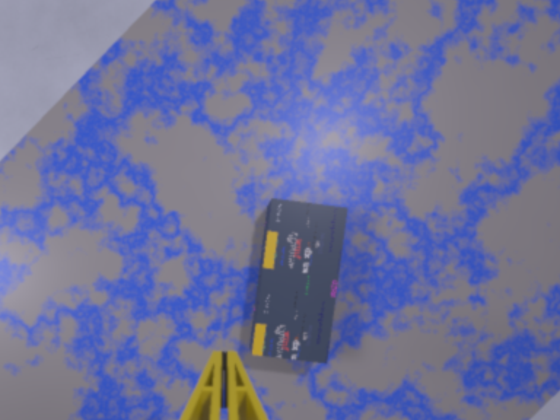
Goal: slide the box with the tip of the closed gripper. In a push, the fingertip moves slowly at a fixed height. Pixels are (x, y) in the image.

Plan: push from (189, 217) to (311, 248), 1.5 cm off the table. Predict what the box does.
It slides, and turns clockwise by about 30° (seen from above).
